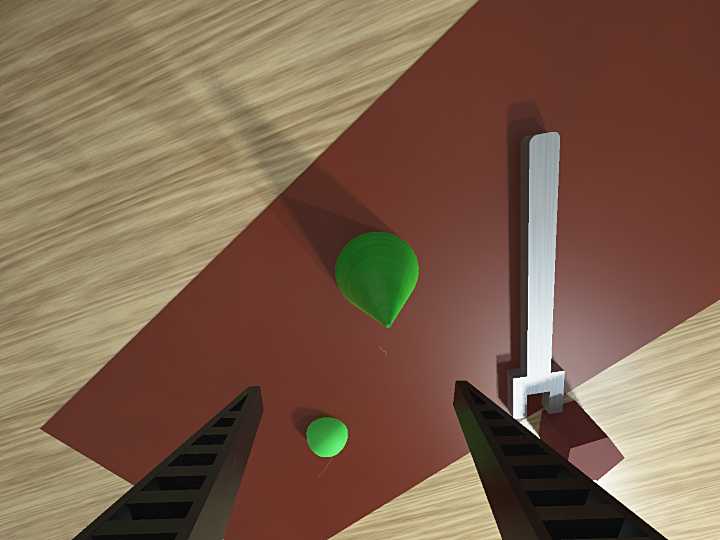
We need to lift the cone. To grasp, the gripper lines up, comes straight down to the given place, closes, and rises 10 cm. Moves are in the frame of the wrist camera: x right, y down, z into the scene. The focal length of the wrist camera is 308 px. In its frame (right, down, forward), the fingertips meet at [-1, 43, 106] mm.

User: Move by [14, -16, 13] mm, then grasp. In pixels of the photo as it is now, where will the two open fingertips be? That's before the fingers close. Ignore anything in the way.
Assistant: [309, 341] and [481, 337]

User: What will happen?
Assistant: The fingers miss it, and close on air.

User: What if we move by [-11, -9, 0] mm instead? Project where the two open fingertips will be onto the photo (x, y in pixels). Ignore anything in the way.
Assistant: [230, 372] and [422, 367]

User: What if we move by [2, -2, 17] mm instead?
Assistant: [281, 374] and [446, 369]
